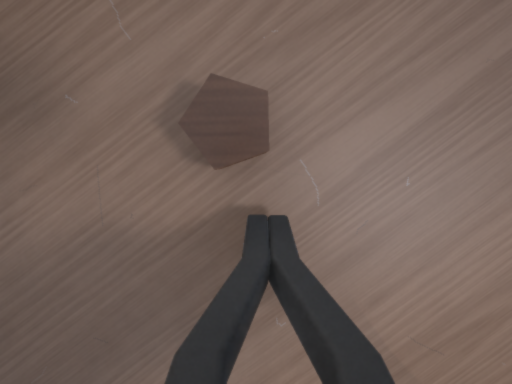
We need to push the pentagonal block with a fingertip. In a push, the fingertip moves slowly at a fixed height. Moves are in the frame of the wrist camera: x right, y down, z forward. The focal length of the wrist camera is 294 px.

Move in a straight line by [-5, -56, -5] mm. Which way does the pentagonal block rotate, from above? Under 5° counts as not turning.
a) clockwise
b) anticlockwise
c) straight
b

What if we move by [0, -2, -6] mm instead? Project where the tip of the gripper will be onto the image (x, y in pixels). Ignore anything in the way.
[267, 225]
